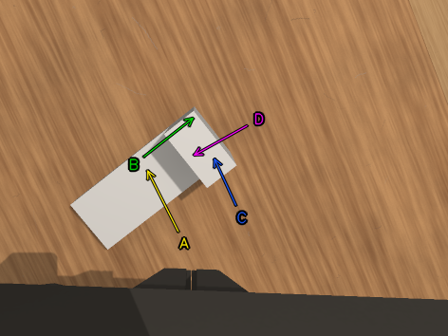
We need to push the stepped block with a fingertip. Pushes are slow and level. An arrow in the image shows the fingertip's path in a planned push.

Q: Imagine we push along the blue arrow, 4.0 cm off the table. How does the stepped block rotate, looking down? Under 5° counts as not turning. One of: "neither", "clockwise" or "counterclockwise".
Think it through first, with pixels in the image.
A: The push goes from (235, 205) to (214, 159).
In the image, it goes mostly up.
The center of mass is at (169, 165). Projected to the push's height, it's at (166, 173).
The push's line passes right of the center of mass.
Pushing up, right of the center of mass, turns it counterclockwise.
Answer: counterclockwise
